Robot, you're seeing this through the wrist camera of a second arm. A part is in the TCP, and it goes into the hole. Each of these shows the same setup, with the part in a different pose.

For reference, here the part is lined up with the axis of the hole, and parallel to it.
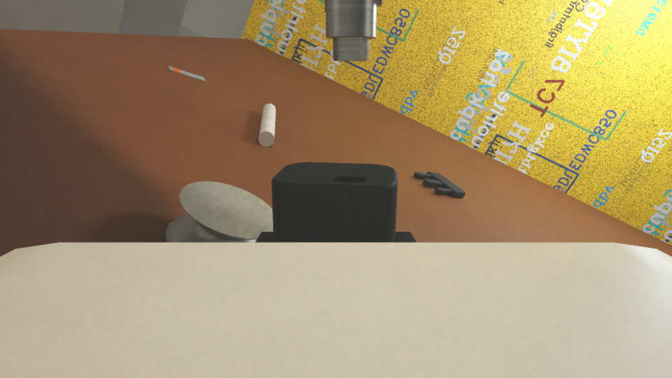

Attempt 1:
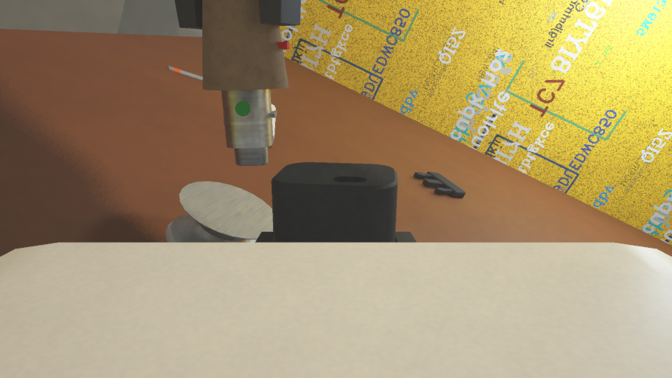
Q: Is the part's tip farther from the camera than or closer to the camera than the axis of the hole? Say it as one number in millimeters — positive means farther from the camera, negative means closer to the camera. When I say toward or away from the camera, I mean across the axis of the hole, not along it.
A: +6.4

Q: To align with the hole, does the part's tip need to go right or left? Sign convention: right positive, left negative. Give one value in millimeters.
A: +24.7

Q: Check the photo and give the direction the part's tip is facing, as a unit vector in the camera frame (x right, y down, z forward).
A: [0.02, 0.95, 0.30]

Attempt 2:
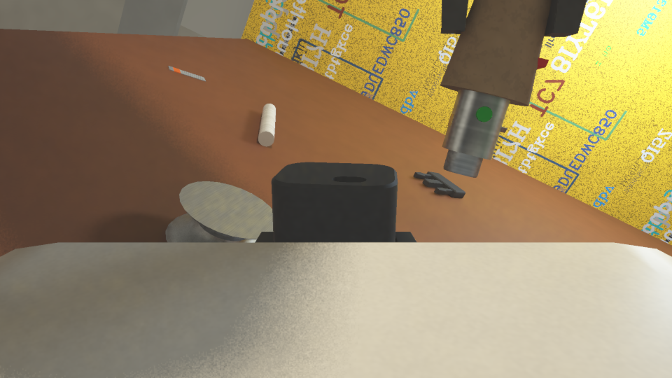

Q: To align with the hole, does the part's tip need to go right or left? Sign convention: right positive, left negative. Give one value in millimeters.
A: -27.0

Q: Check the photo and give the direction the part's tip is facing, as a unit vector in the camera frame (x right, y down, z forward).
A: [-0.24, 0.95, 0.20]

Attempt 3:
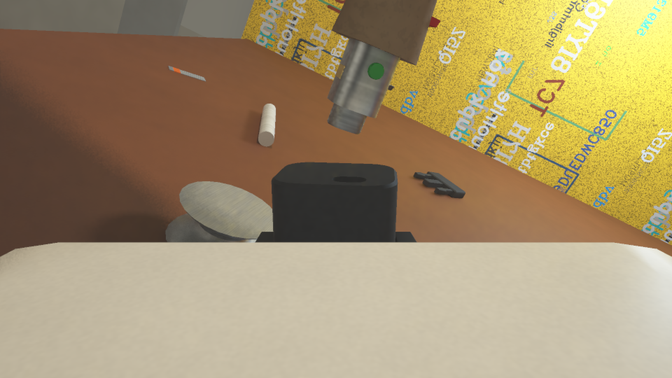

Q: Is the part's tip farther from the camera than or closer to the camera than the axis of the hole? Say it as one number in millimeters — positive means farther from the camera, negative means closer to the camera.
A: -3.9

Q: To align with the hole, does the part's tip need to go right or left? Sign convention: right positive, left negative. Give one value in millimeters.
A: +1.6

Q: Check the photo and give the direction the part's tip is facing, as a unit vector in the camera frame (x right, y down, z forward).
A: [-0.36, 0.89, 0.28]

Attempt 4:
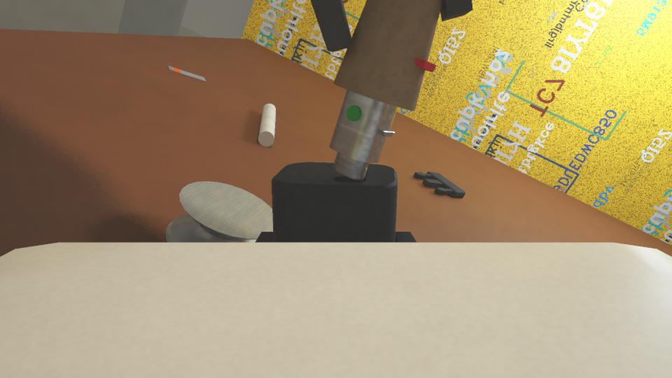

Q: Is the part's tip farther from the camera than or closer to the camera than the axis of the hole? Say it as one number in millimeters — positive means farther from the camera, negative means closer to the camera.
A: -3.9

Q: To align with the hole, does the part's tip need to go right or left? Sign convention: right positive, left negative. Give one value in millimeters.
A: +0.4

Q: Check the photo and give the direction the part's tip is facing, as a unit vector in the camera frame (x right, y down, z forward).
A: [-0.30, 0.91, 0.28]

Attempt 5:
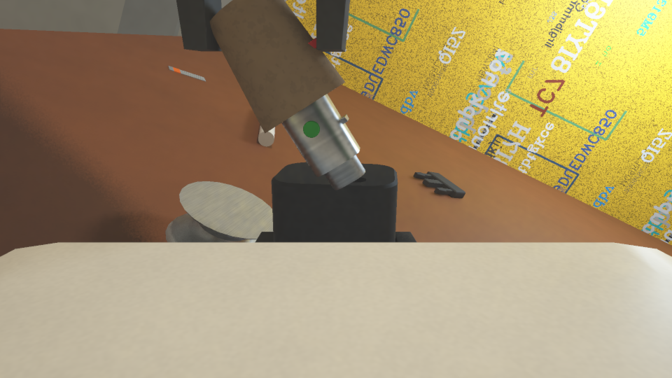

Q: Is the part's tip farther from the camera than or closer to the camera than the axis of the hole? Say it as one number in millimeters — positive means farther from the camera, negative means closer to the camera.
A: -10.3

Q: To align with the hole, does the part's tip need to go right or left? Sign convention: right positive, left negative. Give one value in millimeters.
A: -0.2

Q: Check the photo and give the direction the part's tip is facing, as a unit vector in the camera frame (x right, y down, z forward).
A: [0.53, 0.83, 0.19]

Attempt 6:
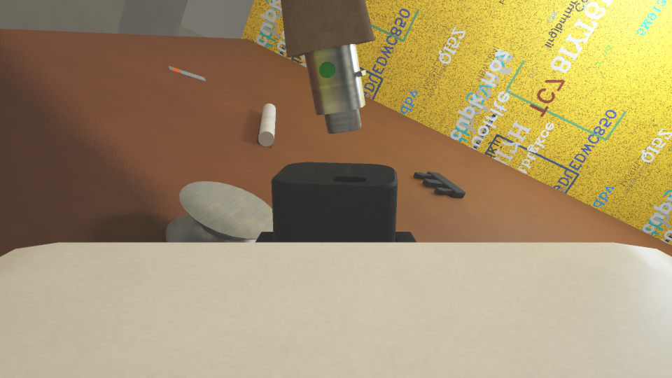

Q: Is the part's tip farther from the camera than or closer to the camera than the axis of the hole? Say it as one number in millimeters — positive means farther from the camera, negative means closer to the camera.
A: -0.7

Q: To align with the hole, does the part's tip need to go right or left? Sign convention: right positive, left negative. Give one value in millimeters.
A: +1.3

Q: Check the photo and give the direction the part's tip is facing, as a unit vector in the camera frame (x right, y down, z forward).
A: [0.18, 0.94, 0.28]

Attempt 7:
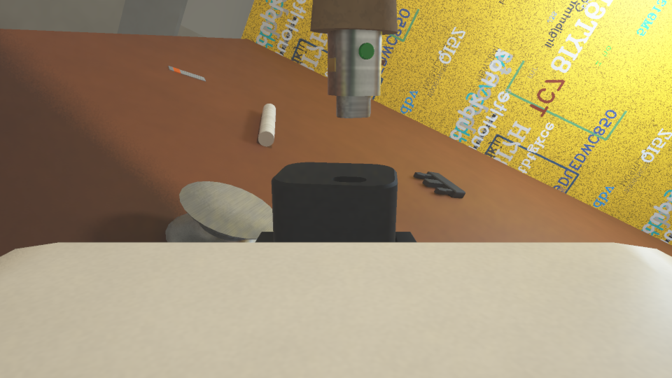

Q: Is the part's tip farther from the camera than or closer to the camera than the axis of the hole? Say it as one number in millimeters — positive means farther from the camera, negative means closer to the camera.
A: -1.4

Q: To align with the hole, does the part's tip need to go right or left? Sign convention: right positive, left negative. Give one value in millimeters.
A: -0.8

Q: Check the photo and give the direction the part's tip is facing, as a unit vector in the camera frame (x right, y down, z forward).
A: [-0.01, 0.97, 0.26]
